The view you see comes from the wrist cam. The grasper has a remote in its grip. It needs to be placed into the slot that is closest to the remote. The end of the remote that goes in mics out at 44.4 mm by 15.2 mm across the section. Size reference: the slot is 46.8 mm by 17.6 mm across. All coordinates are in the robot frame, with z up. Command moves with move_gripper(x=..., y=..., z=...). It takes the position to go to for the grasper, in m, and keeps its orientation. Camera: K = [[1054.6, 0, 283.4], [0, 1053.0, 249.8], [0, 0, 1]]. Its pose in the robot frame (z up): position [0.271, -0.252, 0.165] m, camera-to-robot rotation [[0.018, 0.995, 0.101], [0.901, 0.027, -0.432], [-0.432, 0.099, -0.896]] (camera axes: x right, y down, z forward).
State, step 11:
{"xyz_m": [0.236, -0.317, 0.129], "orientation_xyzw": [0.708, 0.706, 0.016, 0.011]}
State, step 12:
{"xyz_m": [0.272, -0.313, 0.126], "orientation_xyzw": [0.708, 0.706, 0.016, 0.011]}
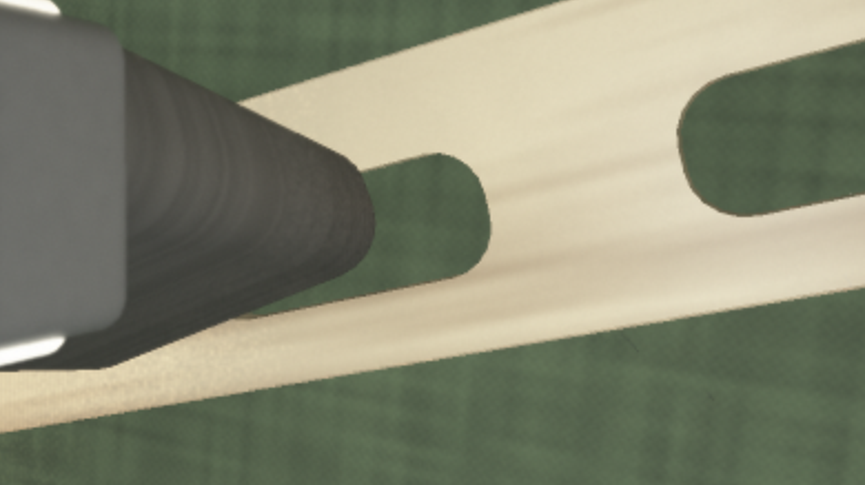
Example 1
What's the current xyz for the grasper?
[0.272, -0.313, 0.126]

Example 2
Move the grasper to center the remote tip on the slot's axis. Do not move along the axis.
move_gripper(x=0.272, y=-0.309, z=0.126)

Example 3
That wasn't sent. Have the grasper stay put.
move_gripper(x=0.272, y=-0.313, z=0.126)
